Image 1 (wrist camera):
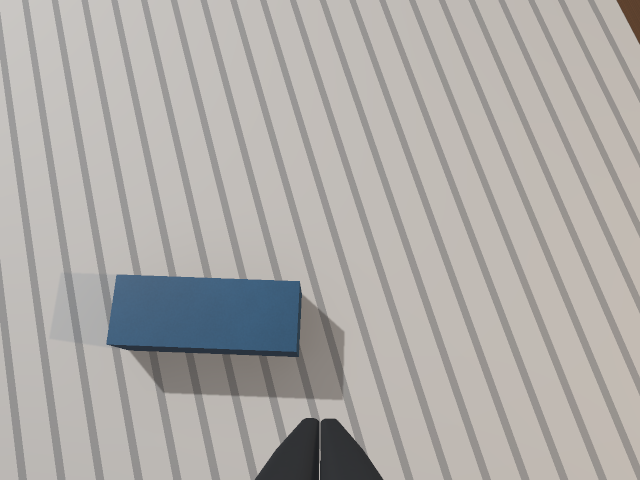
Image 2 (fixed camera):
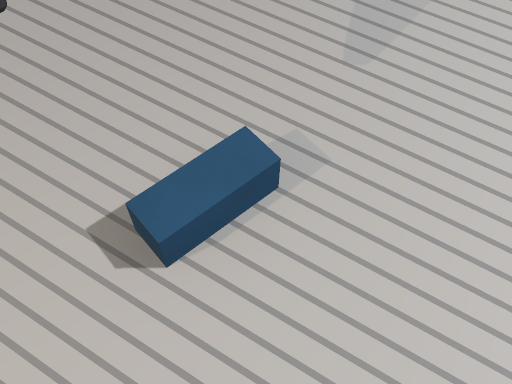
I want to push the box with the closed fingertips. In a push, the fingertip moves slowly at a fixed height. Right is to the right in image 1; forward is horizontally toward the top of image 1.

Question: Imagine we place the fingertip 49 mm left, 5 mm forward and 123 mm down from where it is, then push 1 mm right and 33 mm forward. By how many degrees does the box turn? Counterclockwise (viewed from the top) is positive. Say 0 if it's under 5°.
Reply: 0
